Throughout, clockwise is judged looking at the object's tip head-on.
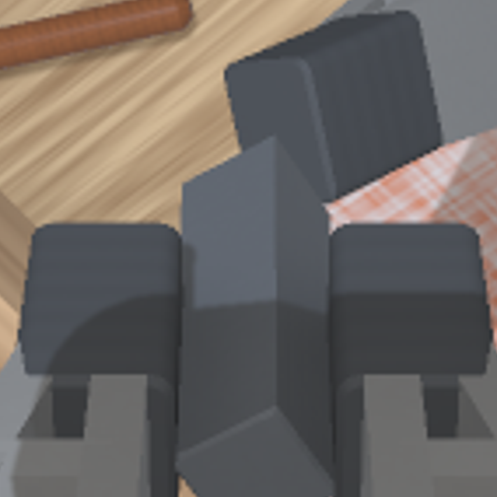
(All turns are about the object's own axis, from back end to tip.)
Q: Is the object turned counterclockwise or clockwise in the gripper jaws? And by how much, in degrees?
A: 31 degrees clockwise
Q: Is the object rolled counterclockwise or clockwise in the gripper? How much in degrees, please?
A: 31 degrees clockwise
